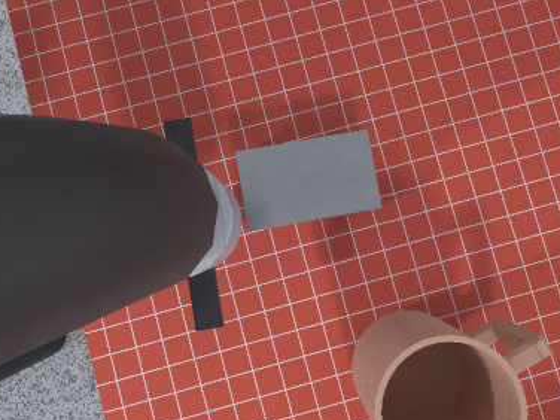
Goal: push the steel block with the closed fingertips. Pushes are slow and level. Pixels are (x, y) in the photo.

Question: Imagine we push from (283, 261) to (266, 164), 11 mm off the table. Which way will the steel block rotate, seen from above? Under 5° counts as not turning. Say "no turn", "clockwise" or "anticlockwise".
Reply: clockwise

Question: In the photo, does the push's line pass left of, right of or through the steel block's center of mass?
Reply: Left of it

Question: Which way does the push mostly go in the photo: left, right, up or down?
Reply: up
